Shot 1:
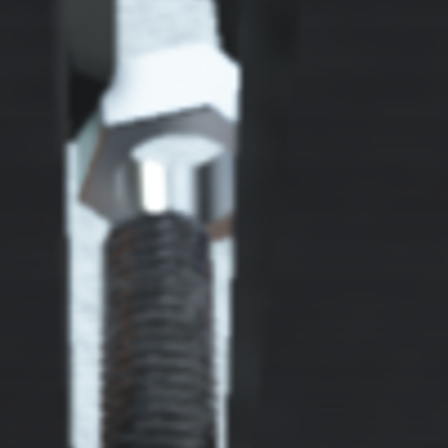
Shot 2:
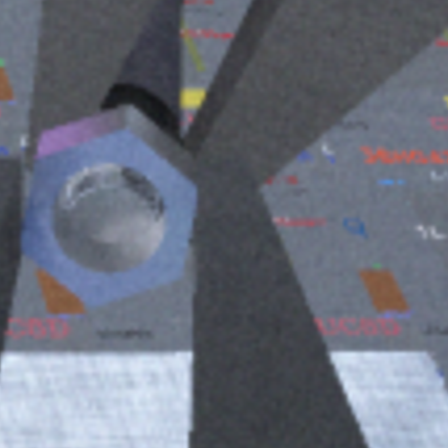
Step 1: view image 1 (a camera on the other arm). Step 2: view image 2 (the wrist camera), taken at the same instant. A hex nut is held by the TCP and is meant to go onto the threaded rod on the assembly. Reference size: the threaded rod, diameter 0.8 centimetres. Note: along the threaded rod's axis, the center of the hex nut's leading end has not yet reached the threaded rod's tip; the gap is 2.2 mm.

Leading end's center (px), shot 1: (179, 184)
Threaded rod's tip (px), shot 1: (157, 242)
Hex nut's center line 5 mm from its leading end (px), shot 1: (176, 137)
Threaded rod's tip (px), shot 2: (109, 231)
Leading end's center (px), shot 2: (112, 190)
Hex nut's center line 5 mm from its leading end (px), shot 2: (109, 211)
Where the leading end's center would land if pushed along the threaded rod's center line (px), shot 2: (113, 183)
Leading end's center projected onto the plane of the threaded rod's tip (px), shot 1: (179, 206)
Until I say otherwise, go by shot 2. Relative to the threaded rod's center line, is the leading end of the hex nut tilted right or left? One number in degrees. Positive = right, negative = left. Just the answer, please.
1
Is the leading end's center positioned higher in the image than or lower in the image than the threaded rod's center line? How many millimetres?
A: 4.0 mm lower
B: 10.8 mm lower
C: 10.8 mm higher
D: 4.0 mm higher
D
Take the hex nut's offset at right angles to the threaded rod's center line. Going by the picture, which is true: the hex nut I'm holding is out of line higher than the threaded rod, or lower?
higher
